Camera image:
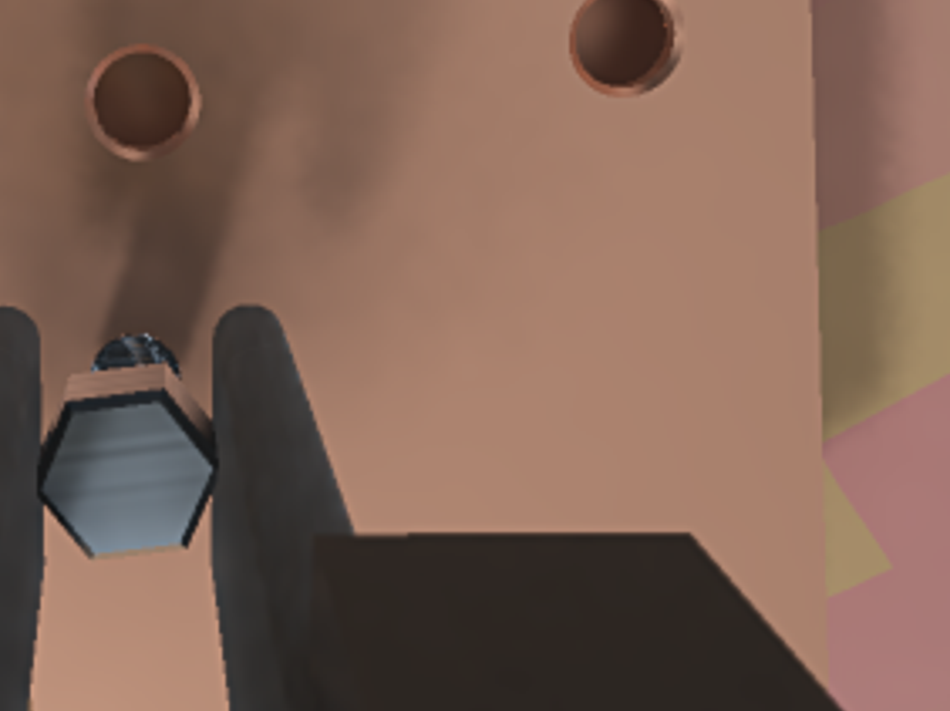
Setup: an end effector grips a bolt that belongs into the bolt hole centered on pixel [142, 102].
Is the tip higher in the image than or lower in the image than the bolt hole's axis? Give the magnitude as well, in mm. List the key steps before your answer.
Tip at (135, 376), bolt hole at (142, 102)
Gap along the axis ≈ 1.3 mm
Pushed straight in, it lands at (135, 372)
Its miss has a component of 269.8 px toward the bottom of the picture
Scale that way ≈ 11.55 px/mm
Offset = 269.8 / 11.55 = 23.4 mm
Answer: Lower, 23.4 mm
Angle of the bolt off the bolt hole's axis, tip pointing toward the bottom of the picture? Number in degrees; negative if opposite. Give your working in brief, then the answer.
Tip at (135, 376)
20 mm back along its center line: (129, 446)
If it were straight, that would be at (136, 443)
The difference has a component of 3.4 px toward the bottom of the picture
At about 12.52 px/mm, that's 3.4 / 12.52 = 0.3 mm
Its back end leans asin(0.3 / 20) = 1° that way, so its tip points toward the top of the picture
Answer: -1
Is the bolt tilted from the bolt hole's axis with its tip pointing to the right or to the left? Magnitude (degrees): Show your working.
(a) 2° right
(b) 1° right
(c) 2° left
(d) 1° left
Tip at (135, 376)
20 mm back along its center line: (129, 446)
If it were straight, that would be at (136, 443)
The difference has a component of 7.3 px to the left
At about 13.08 px/mm, that's 7.3 / 13.08 = 0.6 mm
Its back end leans asin(0.6 / 20) = 2° that way, so its tip points to the right
Answer: a
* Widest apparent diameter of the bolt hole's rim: 99 px
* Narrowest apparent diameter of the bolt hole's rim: 98 px
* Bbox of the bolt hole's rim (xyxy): [93, 52, 191, 152]
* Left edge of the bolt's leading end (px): (91, 376)
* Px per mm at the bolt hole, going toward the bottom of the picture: 12.0
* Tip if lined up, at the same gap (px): (142, 104)
